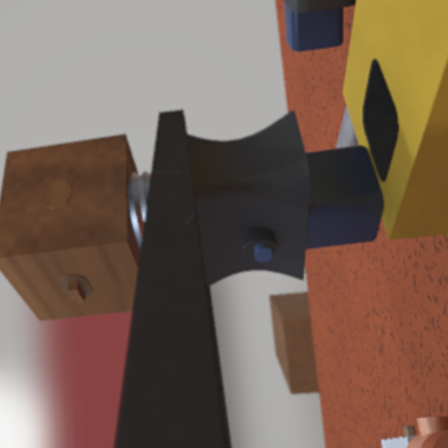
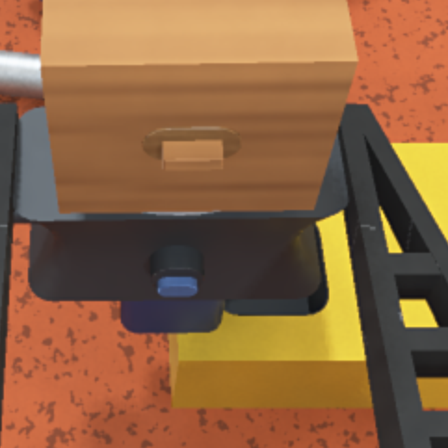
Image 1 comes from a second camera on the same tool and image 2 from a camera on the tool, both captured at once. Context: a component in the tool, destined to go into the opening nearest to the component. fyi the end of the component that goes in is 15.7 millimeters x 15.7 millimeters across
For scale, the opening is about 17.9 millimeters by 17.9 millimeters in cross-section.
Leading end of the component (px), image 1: x=370, y=193
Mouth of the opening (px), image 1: x=378, y=121
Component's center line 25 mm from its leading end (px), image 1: x=246, y=209
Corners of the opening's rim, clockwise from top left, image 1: x=373, y=51, x=401, y=123, x=383, y=188, x=360, y=119
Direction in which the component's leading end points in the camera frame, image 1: [0.98, -0.13, -0.14]
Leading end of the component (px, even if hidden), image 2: x=169, y=288
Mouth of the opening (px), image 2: x=267, y=262
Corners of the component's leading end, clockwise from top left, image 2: x=121, y=247, x=213, y=245, x=220, y=332, x=122, y=333
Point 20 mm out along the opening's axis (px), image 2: x=285, y=197
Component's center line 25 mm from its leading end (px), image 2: x=174, y=209
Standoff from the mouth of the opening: 0.4 mm
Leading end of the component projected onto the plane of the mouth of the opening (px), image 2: x=169, y=289
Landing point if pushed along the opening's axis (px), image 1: x=372, y=192

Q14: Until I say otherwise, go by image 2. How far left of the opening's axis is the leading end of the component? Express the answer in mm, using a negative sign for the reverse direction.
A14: 14.3

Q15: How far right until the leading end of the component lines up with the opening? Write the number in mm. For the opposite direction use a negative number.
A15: 14.3

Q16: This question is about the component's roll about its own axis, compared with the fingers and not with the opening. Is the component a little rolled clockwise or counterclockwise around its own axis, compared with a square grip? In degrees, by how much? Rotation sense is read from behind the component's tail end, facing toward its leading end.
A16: 0 degrees

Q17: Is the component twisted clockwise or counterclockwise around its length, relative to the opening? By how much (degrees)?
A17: 0 degrees

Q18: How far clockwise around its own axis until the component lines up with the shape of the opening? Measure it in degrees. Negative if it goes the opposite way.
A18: 0

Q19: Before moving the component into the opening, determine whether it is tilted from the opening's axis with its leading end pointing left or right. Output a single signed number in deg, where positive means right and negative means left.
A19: 1

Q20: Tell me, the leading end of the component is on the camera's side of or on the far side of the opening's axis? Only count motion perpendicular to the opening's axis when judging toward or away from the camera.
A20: Camera's side

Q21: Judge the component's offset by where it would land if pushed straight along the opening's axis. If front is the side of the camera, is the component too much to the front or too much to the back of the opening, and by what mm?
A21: Too much to the front, 8.7 mm.

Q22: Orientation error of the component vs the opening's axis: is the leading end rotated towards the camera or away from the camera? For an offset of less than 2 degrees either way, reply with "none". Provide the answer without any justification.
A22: none

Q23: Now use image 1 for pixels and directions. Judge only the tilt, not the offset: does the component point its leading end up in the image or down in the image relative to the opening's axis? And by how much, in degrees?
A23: 2 degrees up

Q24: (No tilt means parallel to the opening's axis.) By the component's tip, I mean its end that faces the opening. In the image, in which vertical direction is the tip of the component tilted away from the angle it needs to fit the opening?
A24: Up
